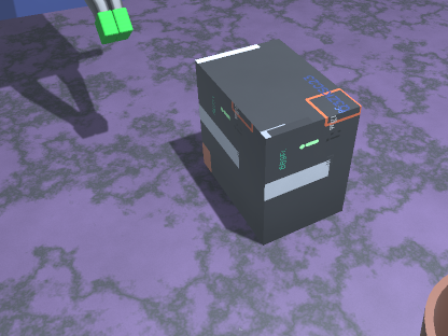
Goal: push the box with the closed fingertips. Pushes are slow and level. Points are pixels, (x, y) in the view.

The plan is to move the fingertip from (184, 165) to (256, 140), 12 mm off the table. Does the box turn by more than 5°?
Yes.
